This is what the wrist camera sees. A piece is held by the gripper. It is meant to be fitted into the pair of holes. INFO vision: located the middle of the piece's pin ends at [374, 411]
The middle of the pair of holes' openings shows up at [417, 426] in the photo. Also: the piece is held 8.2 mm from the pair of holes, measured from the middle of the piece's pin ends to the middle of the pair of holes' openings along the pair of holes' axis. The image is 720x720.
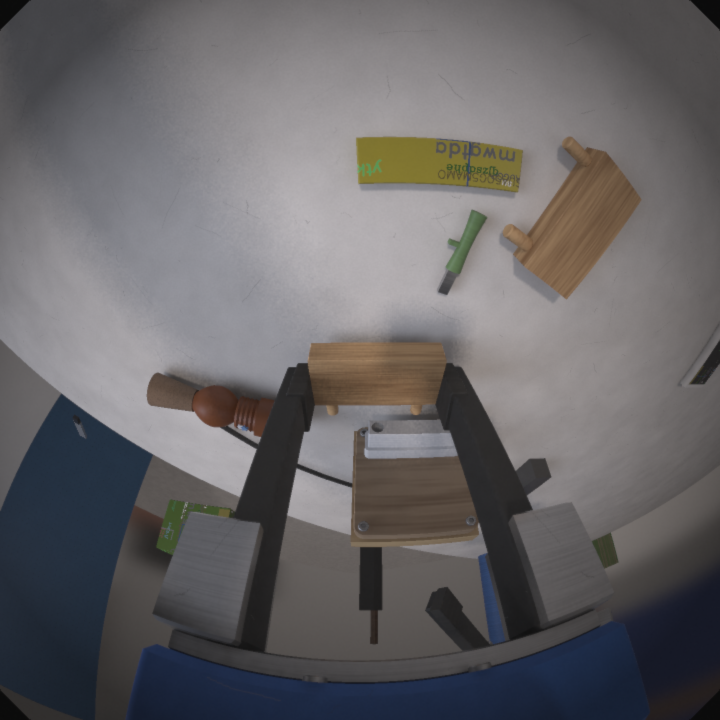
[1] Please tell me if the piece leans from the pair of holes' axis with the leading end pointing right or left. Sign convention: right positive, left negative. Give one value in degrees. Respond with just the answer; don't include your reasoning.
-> 0
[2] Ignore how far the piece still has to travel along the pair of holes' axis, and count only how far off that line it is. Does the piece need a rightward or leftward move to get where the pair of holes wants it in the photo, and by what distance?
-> Rightward, 26 mm
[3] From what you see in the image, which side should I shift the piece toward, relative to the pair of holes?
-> The right
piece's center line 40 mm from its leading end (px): [377, 358]
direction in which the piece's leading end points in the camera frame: [0.00, 0.74, 0.68]
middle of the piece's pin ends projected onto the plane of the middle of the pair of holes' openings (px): [374, 420]
